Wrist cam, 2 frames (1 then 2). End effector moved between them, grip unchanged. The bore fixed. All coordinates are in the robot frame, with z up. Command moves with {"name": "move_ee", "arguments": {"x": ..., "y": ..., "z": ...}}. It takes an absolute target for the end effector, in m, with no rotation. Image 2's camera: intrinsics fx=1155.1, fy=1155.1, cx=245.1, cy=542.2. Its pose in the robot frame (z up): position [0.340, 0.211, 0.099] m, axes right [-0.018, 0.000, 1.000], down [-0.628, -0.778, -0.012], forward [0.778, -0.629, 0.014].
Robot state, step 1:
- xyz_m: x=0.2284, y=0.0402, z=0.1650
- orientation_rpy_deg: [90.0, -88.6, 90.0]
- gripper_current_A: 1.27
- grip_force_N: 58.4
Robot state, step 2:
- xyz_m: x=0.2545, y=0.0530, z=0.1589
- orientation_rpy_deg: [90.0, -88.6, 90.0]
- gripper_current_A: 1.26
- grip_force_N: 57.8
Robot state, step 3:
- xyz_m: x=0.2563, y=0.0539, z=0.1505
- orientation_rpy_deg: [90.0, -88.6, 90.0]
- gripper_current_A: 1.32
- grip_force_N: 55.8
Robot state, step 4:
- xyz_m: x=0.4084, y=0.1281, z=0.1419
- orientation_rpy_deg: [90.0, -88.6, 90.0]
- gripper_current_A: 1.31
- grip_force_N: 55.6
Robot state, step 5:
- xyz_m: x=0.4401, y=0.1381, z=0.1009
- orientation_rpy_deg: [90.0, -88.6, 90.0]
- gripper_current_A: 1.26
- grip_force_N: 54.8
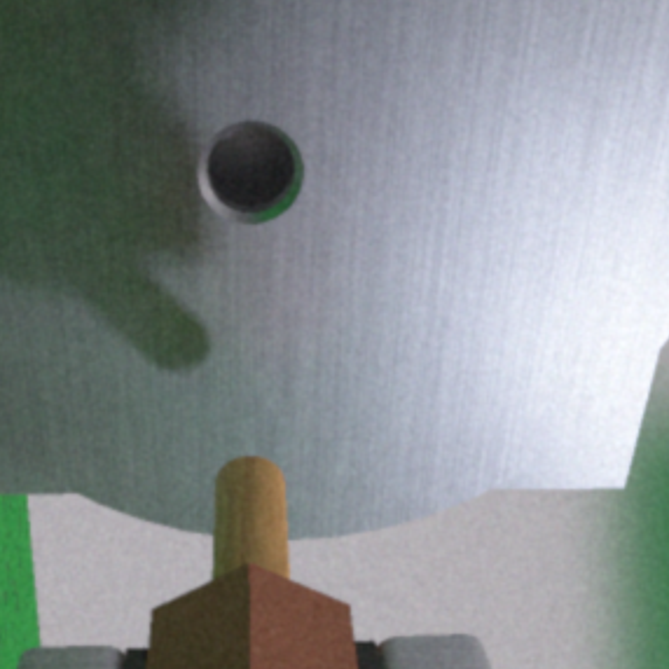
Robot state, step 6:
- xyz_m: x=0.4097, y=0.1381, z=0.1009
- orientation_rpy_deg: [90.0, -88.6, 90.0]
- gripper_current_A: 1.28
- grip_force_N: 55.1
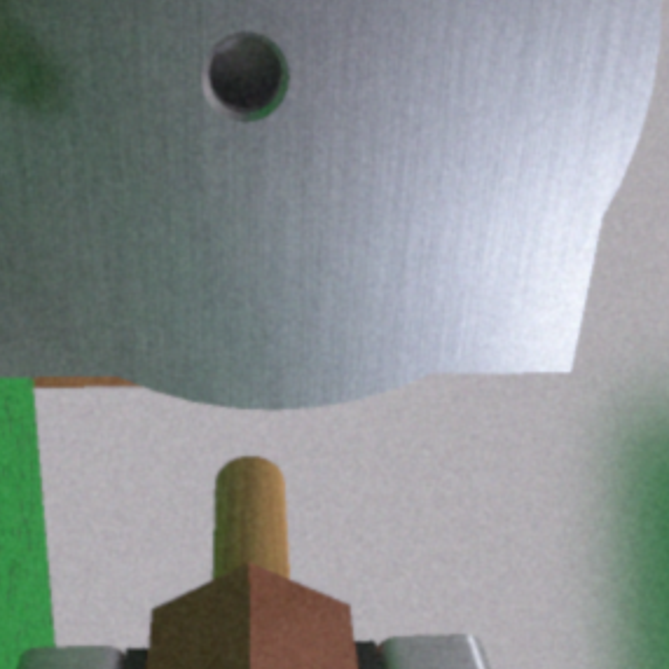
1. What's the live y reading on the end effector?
0.1381
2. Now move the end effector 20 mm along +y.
{"name": "move_ee", "arguments": {"x": 0.4097, "y": 0.1581, "z": 0.1009}}
